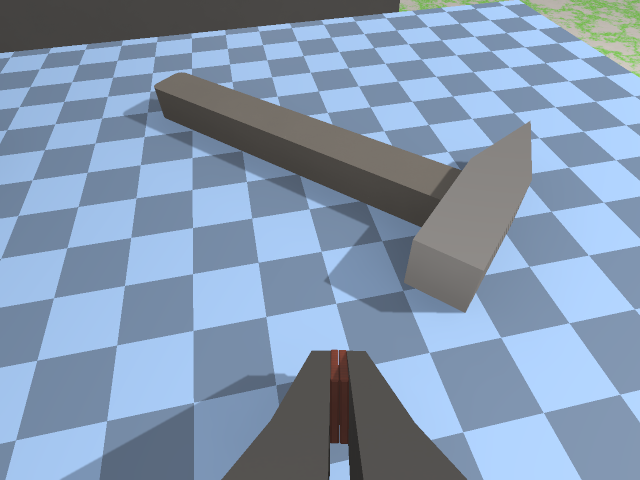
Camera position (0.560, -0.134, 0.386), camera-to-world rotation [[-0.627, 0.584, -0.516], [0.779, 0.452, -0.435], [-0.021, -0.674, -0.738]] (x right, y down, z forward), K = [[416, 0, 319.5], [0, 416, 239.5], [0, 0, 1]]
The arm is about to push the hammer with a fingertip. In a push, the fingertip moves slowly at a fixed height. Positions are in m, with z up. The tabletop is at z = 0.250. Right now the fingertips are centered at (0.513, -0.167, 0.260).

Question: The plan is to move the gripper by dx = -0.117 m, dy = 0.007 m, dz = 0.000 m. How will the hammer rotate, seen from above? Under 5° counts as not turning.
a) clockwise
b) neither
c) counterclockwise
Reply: c

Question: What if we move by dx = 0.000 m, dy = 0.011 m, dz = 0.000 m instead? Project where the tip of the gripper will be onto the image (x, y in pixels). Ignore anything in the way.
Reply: (366, 397)

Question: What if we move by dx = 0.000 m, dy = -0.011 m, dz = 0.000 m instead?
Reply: (310, 355)

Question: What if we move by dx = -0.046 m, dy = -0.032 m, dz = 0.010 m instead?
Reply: (346, 227)

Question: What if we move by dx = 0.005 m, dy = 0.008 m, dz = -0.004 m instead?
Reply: (349, 411)

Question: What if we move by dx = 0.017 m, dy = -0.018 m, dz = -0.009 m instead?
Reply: (263, 393)
